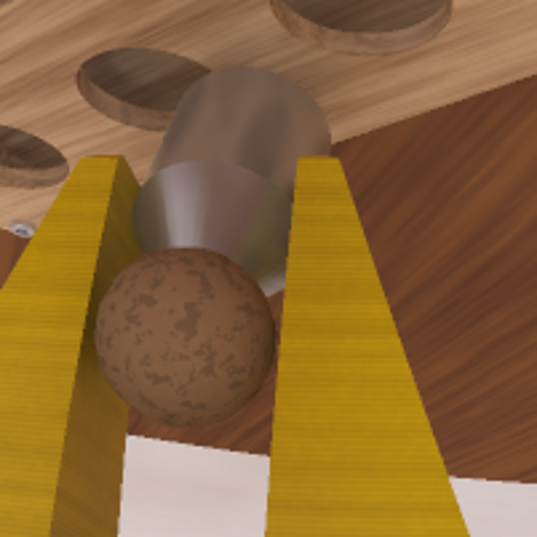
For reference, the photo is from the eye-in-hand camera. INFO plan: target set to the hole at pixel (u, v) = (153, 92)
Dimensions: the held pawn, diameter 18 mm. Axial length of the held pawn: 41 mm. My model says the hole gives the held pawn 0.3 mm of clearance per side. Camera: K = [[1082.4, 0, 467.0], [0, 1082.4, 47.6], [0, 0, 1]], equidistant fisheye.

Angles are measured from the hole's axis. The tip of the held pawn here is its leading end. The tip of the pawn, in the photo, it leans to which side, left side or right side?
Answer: right
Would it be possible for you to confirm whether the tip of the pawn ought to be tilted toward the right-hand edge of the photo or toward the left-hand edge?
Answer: It ought to be tilted toward the left-hand edge.
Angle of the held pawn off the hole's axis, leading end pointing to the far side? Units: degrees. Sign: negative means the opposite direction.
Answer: 25
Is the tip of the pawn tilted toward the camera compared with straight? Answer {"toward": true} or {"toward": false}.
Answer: {"toward": false}
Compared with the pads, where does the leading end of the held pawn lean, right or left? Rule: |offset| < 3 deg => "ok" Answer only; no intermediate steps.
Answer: ok
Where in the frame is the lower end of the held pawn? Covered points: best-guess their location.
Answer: (252, 133)
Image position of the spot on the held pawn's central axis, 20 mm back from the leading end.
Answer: (214, 247)
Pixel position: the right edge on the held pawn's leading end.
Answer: (326, 151)
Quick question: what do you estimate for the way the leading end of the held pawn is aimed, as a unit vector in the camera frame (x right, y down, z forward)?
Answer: [0.03, -0.49, 0.87]
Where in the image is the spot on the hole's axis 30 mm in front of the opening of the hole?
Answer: (116, 337)
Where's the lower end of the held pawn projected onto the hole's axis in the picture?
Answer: (146, 132)
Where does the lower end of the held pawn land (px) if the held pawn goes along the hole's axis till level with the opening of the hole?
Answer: (257, 93)
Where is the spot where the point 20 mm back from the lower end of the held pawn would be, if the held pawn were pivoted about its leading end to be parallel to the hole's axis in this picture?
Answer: (236, 300)
